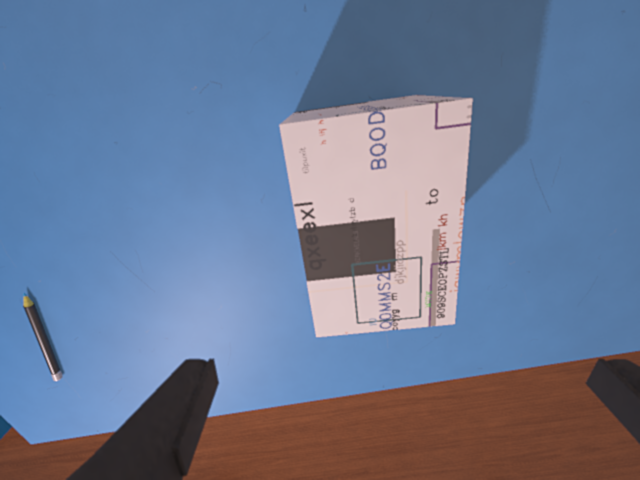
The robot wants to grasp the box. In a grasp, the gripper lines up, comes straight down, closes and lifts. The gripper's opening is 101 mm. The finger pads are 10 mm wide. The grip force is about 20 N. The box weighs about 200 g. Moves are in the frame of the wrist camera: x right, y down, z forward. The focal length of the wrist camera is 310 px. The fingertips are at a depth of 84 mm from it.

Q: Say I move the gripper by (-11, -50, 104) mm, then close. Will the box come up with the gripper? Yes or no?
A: No

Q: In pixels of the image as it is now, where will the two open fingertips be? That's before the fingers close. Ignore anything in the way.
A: (255, 215) and (422, 215)
